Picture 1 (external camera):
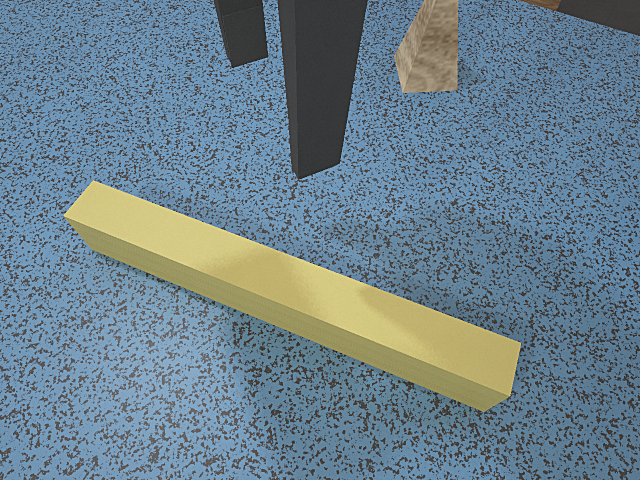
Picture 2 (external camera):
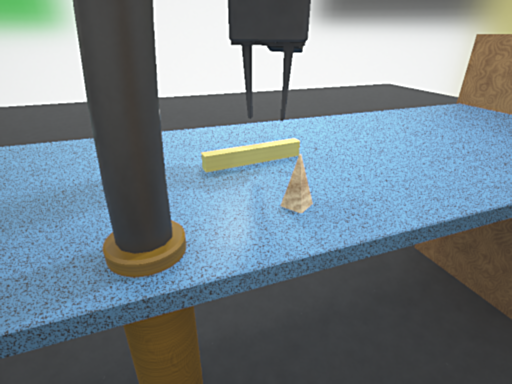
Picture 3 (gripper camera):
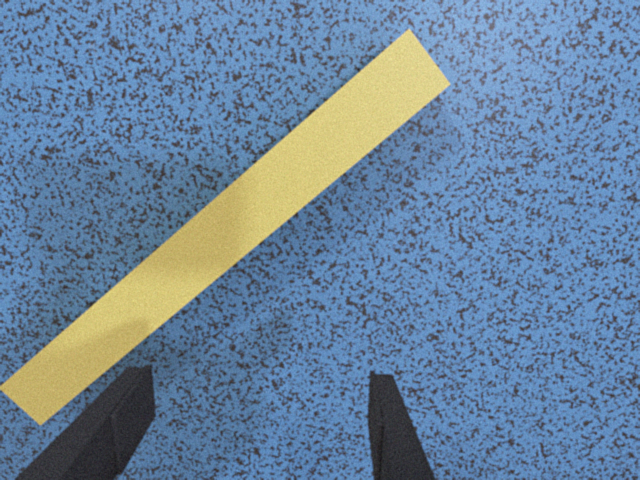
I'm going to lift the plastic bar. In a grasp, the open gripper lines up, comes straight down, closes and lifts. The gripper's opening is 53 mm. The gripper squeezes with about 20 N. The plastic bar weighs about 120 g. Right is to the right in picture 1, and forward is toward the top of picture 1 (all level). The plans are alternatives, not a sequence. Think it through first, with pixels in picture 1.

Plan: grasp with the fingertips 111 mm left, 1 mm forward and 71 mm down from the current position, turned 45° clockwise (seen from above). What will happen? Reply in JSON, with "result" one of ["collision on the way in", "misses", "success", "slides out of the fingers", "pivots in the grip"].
Open fingertips: [21, 263] and [88, 175]
Their height above the table: 20 mm
Way in: clear.
Between the pads: nothing. They close 5 mm to the side of it.
Answer: {"result": "misses"}

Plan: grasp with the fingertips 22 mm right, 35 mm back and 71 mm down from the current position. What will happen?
Open fingertips: [310, 241] and [365, 341]
Their height above the table: 20 mm
Way in: a finger hits the plastic bar at [384, 327].
Answer: A finger hits the plastic bar on the way in.

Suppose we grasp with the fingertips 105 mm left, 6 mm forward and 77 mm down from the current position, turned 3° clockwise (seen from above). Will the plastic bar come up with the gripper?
Open fingertips: [70, 176] and [87, 259]
Their height above the table: 14 mm
Way in: clear.
The fingers overlap it by 17 mm from their tips.
They only catch its edge, so the first finger pushes it aside.
Answer: No

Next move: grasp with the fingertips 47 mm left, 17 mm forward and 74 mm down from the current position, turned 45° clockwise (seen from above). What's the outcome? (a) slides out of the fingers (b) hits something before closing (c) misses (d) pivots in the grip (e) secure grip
Open fingertips: [170, 237] and [219, 156]
Their height above the table: 17 mm
Way in: a finger hits the plastic bar at [175, 228].
Answer: b

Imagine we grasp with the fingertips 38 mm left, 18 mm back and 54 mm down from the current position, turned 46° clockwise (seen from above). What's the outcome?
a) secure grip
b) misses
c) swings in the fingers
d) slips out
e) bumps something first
Open fingertips: [166, 287] and [223, 187]
Their height above the table: 37 mm
Way in: clear.
Between the pads: nothing. They close 6 mm short of it.
Answer: b

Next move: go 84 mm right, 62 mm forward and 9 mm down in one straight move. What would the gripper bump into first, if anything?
Path of the gripper's tip: [279, 109] to [480, 21]
Height above the table: 91 mm to 83 mm
Nothing is in the way.
Answer: Nothing

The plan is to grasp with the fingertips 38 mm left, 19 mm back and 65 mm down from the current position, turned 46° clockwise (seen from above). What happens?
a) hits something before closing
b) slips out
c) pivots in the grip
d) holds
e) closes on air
Open fingertips: [171, 300] and [226, 202]
Their height above the table: 26 mm
Way in: clear.
The fingers overlap it by 5 mm from their tips.
Width at the pads: 22 mm
Once gripped, the pads press on it head-on.
Weight: about 120 g
Center of mass: [278, 290], 38 mm horizontally from the middle of where it's gripped
The pads can hold that.
Answer: d

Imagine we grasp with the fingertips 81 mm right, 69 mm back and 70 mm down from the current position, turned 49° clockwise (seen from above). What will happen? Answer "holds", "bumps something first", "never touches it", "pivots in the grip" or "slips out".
Open fingertips: [468, 427] and [499, 306]
Their height above the table: 21 mm
Way in: clear.
The fingers overlap it by 10 mm from their tips.
Width at the pads: 21 mm
Once gripped, the pads press on it head-on.
Weight: about 120 g
Center of mass: [278, 290], 92 mm horizontally from the middle of where it's gripped
The pads can hold that.
Answer: holds
